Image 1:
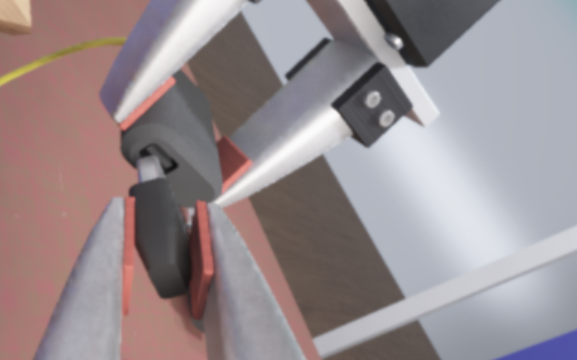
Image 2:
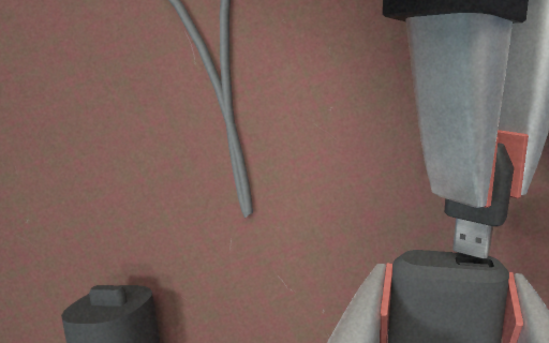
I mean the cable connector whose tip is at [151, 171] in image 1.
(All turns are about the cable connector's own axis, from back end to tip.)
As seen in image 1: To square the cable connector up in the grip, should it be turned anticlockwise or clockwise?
Clockwise
